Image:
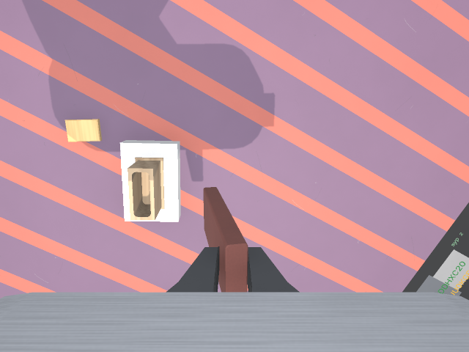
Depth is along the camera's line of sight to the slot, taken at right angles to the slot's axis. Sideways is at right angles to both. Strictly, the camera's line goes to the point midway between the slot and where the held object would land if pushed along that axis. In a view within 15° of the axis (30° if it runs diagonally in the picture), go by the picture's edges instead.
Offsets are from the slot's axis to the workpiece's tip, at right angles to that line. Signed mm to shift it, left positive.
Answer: 45.2 mm
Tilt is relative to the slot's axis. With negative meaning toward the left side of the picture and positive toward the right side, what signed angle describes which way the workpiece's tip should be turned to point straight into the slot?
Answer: +8°
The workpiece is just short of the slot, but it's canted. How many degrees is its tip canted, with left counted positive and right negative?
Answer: +8°
